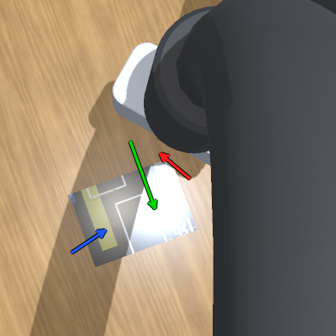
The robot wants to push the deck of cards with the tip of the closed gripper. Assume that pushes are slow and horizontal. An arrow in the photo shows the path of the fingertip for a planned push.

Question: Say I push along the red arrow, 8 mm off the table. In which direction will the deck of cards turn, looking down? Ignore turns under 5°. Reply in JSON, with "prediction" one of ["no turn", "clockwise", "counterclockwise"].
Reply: {"prediction": "counterclockwise"}
